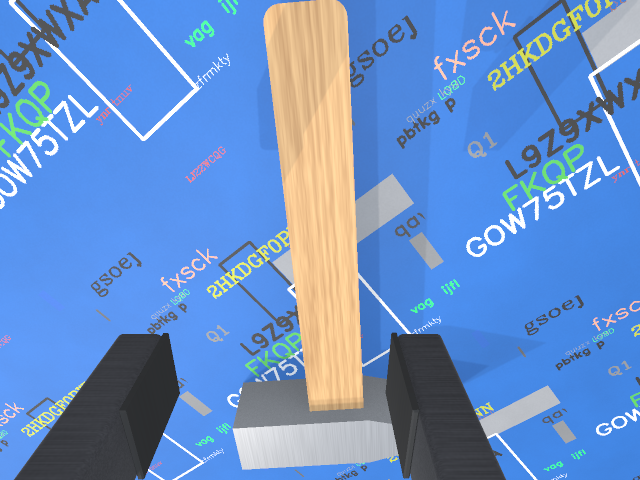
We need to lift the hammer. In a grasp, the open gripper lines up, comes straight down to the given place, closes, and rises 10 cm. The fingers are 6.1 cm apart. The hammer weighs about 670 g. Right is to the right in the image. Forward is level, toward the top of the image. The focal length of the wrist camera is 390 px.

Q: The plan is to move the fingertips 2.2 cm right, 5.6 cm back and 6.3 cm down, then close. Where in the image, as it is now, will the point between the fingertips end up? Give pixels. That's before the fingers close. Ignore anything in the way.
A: (340, 362)

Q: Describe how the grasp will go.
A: It's held firmly, and lifts cleanly.
